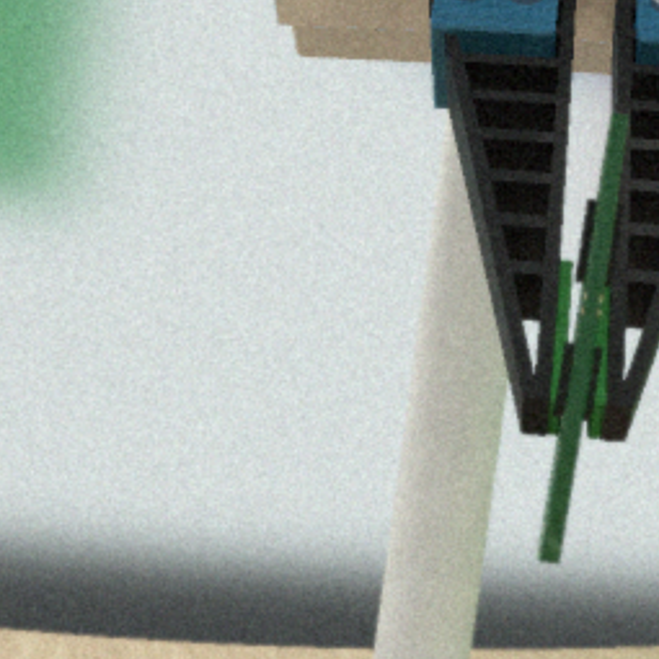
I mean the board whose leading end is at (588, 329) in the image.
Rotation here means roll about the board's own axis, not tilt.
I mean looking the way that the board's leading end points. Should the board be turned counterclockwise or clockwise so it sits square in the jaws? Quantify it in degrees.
5° clockwise

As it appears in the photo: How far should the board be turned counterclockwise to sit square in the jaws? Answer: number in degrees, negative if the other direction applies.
5

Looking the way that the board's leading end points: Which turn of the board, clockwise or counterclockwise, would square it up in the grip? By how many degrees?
5° clockwise
